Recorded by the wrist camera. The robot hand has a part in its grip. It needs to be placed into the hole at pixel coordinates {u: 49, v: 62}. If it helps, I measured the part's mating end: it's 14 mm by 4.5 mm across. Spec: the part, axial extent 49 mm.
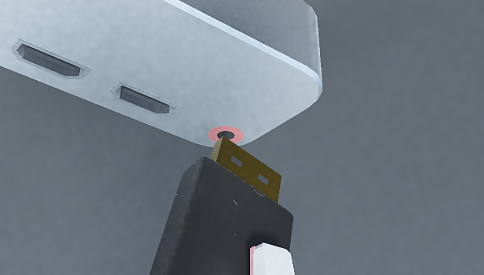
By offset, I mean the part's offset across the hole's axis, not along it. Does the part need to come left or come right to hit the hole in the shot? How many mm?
Left, 41.0 mm

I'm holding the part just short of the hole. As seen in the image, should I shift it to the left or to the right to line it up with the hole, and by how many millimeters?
To the left, 41.0 mm

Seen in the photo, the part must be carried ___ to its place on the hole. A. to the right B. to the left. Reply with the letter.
B

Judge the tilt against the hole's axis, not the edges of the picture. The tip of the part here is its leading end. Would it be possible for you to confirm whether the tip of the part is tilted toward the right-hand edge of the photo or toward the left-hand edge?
It is tilted toward the right-hand edge.

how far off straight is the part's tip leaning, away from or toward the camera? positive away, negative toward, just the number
+17.7°

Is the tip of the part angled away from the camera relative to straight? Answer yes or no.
yes

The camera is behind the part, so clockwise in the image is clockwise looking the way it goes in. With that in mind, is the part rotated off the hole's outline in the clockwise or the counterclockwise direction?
It's rotated off in the counterclockwise direction.
